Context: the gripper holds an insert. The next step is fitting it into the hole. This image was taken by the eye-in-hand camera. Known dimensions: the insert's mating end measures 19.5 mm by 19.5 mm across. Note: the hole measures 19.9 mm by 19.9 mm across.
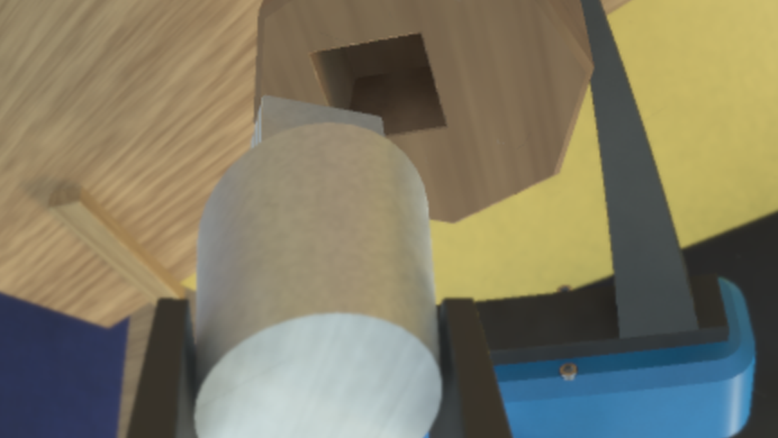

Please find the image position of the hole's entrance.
(379, 90)
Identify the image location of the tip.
(308, 149)
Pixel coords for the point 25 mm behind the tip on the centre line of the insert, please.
(311, 256)
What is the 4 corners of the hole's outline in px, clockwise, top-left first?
(309, 54), (420, 33), (446, 126), (342, 143)
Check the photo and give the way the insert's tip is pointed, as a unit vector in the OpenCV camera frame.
[0.00, -0.70, 0.72]
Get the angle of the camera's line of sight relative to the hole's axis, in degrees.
35
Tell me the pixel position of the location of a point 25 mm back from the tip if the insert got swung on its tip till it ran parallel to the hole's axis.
(281, 255)
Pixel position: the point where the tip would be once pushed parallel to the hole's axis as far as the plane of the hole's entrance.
(321, 97)
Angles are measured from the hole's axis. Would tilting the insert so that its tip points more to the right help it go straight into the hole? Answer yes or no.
yes
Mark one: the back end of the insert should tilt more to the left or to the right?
left
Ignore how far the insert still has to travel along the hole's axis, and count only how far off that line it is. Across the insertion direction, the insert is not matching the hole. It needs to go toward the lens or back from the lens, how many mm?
Toward the lens, 4 mm.
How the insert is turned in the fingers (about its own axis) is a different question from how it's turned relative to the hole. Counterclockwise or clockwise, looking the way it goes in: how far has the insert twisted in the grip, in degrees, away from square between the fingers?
clockwise, 13 degrees
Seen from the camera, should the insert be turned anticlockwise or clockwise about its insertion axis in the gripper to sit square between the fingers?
Anticlockwise
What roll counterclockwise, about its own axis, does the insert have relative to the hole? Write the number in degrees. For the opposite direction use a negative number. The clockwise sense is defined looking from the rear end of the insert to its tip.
-32
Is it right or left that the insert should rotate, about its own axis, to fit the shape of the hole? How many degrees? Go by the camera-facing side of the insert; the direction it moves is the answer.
32° left
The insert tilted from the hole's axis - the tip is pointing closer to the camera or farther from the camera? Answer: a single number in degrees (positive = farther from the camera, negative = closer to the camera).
2
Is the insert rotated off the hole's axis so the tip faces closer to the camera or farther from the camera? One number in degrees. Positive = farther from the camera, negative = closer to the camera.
2
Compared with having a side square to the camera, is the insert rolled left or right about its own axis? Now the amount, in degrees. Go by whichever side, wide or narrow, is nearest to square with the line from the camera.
15° right
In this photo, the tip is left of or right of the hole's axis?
Left
